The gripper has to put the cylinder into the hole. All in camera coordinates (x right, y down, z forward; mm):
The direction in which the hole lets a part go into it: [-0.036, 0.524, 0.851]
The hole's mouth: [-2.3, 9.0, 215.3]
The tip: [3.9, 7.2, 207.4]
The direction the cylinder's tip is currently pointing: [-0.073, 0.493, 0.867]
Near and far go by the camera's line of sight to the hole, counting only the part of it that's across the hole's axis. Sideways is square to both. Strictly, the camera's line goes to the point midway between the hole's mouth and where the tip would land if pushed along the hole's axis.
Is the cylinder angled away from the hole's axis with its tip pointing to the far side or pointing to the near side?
Far side

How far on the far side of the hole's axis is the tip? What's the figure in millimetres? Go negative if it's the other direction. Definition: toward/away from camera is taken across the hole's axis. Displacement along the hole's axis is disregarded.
-2.2

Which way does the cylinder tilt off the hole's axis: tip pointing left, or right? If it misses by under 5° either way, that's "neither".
neither

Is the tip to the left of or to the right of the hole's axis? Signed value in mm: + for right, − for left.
6.1
